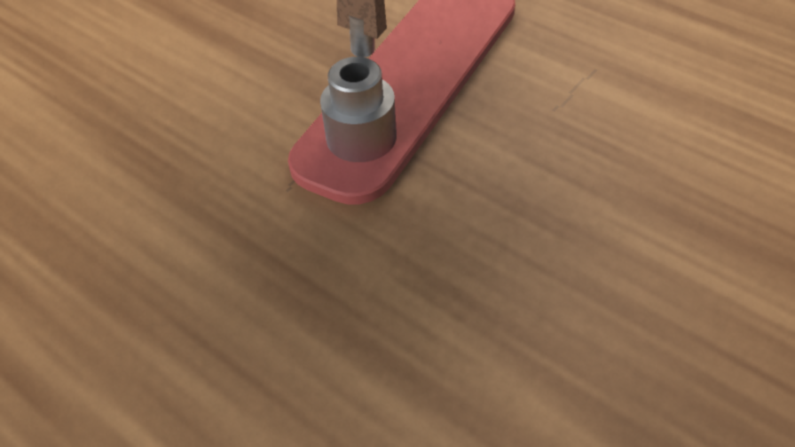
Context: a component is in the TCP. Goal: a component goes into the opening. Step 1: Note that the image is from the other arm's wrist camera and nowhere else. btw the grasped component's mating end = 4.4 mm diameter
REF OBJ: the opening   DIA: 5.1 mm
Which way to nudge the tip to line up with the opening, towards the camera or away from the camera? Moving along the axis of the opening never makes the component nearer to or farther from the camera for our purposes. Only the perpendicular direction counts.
towards
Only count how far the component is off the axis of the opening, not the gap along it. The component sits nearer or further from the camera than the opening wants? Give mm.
Further, 4 mm.
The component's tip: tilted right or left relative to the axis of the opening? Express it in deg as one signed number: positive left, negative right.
2
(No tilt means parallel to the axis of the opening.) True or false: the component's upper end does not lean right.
false
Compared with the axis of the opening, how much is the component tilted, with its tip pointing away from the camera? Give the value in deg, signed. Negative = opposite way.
1
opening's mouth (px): [354, 72]
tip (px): [362, 49]
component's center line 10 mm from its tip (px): [360, 3]
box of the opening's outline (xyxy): [340, 63, 368, 81]
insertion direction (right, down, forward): [0.04, 0.63, 0.77]
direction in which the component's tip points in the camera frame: [0.00, 0.62, 0.78]
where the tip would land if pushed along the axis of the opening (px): [363, 56]
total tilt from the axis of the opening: 2°
